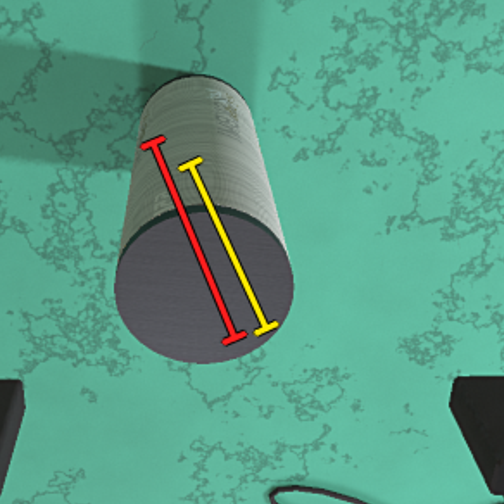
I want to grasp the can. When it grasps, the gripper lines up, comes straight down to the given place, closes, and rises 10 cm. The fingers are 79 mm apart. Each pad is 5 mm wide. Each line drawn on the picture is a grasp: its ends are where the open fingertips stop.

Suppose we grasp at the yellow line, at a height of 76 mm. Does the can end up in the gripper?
No.
